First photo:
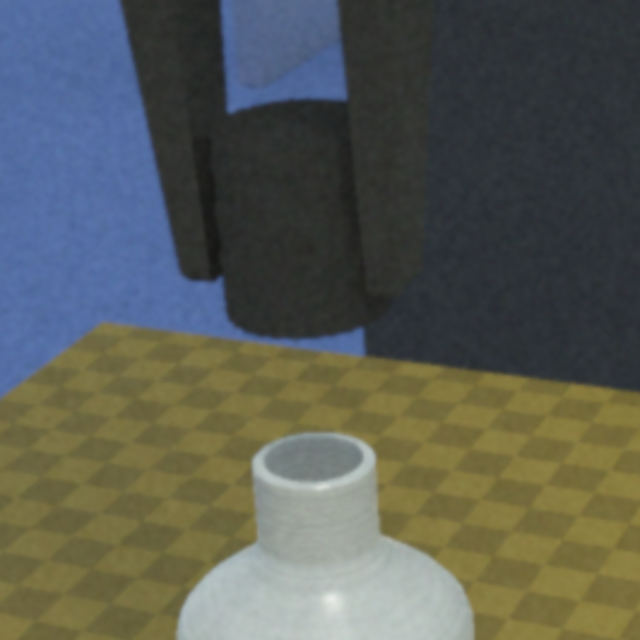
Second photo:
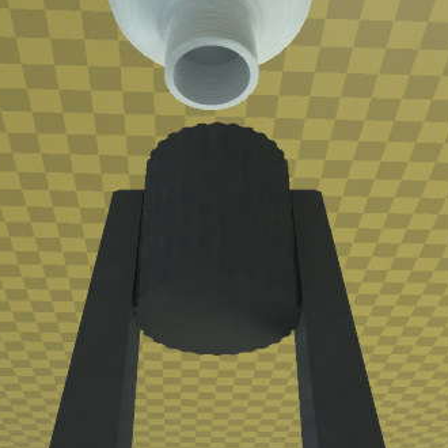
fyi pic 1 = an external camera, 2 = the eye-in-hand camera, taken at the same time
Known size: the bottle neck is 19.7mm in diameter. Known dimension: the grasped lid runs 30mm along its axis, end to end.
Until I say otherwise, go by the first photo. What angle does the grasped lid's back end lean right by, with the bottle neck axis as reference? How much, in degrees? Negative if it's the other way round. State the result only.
-1

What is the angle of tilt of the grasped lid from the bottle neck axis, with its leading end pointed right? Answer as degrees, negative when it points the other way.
1
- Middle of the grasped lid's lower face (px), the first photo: [308, 306]
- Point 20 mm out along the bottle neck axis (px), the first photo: [306, 344]
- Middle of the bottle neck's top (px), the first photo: [313, 458]
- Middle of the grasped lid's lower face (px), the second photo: [217, 172]
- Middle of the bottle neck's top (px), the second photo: [211, 76]

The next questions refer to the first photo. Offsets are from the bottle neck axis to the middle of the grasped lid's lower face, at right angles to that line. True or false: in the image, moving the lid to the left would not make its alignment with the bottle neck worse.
True

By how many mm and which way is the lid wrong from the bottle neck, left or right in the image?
0.8 mm right
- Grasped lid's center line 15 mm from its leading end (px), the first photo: [301, 215]
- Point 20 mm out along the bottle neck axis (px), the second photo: [212, 146]

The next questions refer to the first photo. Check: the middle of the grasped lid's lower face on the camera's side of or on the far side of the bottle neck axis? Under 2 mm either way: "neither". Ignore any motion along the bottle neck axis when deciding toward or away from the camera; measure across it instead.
neither
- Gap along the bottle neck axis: 26.5 mm
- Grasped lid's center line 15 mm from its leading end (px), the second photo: [217, 240]
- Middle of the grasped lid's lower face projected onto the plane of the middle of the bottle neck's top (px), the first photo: [318, 459]
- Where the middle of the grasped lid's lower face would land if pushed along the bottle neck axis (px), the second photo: [215, 76]
